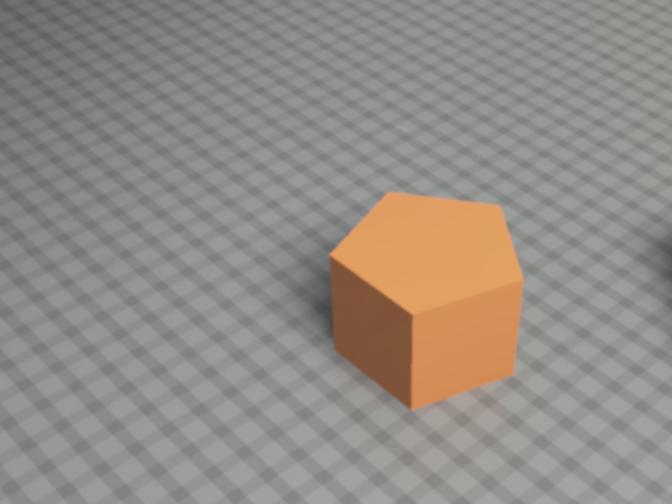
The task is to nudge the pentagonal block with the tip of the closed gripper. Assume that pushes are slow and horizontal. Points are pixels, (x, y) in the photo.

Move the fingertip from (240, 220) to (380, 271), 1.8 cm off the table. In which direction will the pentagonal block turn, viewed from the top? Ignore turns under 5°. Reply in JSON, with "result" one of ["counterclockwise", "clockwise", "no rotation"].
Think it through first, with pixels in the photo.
In the photo, it goes mostly right.
The center of mass is at (429, 296). Projected to the push's height, it's at (429, 289).
The push's line passes through the center of mass.
Pushing right, through the center of mass, slides it with almost no turn.
Answer: {"result": "no rotation"}
